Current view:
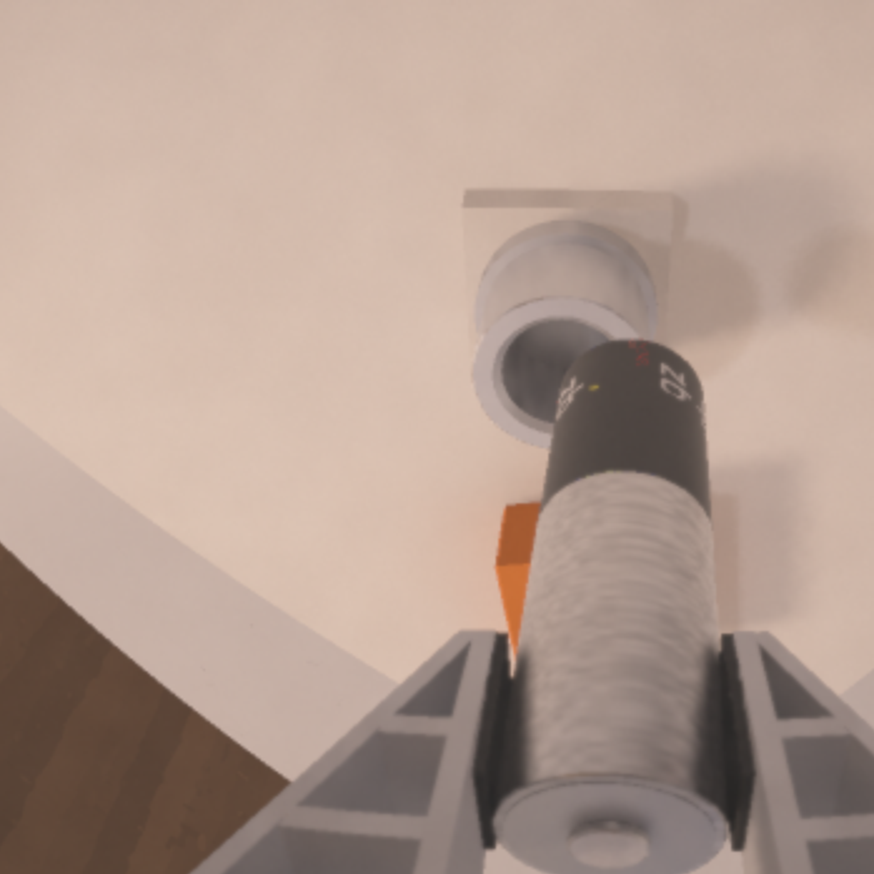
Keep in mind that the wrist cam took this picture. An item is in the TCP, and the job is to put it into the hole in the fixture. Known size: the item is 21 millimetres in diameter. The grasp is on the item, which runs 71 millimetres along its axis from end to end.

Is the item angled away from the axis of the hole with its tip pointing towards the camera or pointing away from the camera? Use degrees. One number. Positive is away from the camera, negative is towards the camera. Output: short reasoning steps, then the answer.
Tip at (631, 400)
50 mm back along its center line: (617, 669)
If it were straight, that would be at (647, 668)
The difference has a component of 1.9 px away from the camera
At about 6.18 px/mm, that's 1.9 / 6.18 = 0.3 mm
Its rear end leans asin(0.3 / 50) = 0° that way
Final answer: 0
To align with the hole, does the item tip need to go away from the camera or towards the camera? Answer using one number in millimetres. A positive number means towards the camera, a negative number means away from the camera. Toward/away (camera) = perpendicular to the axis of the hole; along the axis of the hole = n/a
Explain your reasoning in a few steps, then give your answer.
Tip at (631, 400), hole at (561, 378)
Gap along the axis ≈ 25.4 mm
Pushed straight in, it lands at (626, 317)
Its miss has a component of 60.7 px towards the camera
Scale that way ≈ 5.03 px/mm
Offset = 60.7 / 5.03 = 12.1 mm
Final answer: -12.1
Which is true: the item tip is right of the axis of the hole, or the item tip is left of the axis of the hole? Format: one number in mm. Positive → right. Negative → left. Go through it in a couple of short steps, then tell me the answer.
Tip at (631, 400), hole at (561, 378)
Gap along the axis ≈ 25.4 mm
Pushed straight in, it lands at (626, 317)
Its miss has a component of 64.4 px right
Scale that way ≈ 5.81 px/mm
Offset = 64.4 / 5.81 = 11.1 mm
Final answer: 11.1
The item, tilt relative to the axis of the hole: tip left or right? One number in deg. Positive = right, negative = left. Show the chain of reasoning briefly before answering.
Tip at (631, 400)
50 mm back along its center line: (617, 669)
If it were straight, that would be at (647, 668)
The difference has a component of 29.2 px left
At about 9.74 px/mm, that's 29.2 / 9.74 = 3.0 mm
Its rear end leans asin(3.0 / 50) = 3° that way, so its tip points right
Final answer: 3
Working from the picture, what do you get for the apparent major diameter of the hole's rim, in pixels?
123 px
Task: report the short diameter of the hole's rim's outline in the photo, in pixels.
104 px
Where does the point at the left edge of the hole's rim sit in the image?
(500, 377)
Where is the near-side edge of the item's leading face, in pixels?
(633, 337)
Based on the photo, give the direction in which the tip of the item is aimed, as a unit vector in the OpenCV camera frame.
[0.03, -0.56, 0.83]
